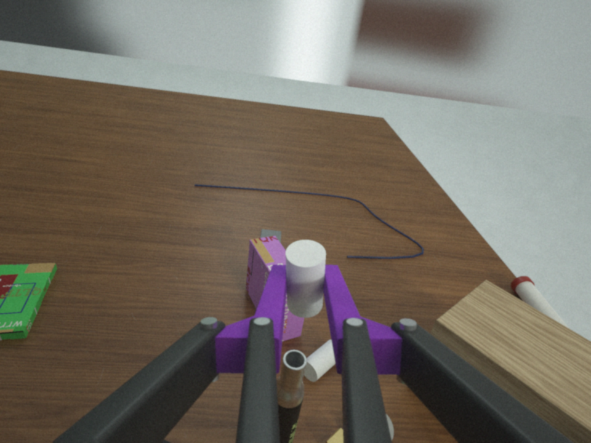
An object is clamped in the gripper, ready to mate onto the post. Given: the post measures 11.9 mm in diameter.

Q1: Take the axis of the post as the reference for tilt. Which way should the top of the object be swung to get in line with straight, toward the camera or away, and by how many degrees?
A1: Away from the camera, 7°

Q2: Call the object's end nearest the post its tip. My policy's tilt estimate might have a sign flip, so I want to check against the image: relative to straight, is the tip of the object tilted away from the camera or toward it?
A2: The tip is tilted away from the camera.

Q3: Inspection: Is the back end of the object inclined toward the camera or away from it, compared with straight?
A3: The back end is inclined 7° toward the camera.

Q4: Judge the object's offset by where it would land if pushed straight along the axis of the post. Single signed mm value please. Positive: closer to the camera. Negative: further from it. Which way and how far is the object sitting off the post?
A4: -3.3

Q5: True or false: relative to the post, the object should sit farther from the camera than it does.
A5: False

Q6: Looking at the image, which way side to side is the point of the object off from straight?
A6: Right

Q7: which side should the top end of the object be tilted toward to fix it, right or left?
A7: right
